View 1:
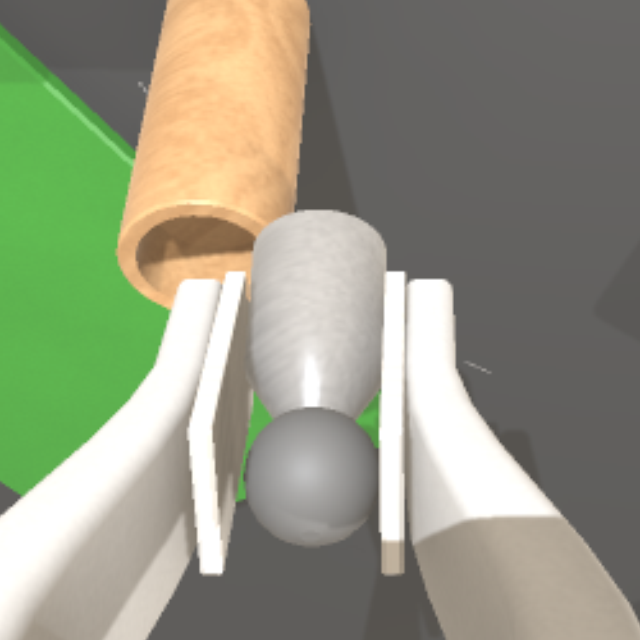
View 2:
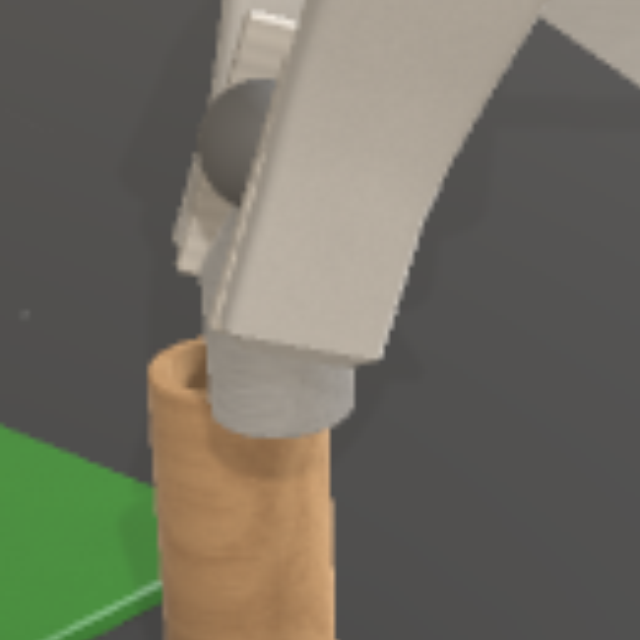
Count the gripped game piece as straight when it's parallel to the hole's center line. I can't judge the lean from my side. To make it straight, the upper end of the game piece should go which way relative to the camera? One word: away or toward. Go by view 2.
away
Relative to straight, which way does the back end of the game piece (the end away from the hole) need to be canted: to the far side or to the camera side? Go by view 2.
Far side
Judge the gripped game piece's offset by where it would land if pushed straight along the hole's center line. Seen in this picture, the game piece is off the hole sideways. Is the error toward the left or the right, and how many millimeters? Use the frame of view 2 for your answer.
Toward the right, 5.0 mm
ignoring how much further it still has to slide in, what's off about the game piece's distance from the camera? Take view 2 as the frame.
it's too close
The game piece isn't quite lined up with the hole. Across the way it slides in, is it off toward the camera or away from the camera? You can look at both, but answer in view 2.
toward
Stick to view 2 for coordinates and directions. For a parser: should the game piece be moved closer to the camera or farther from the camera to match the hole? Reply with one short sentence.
It should be moved farther from the camera.
